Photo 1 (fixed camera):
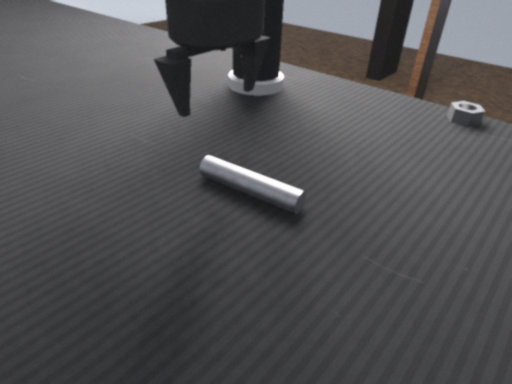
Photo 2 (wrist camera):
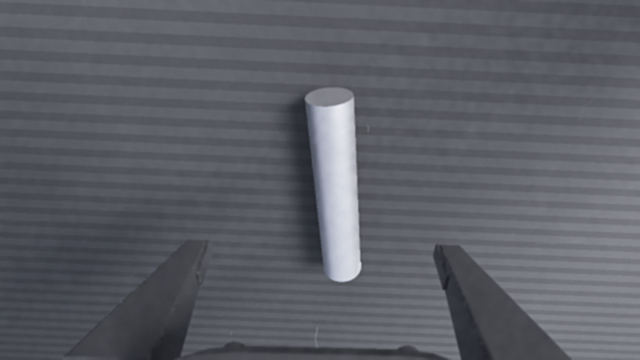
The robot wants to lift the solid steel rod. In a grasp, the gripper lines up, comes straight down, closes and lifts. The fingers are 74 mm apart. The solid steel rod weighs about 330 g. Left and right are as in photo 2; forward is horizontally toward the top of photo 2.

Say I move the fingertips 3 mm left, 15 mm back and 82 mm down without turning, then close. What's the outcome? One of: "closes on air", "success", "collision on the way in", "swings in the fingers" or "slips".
success
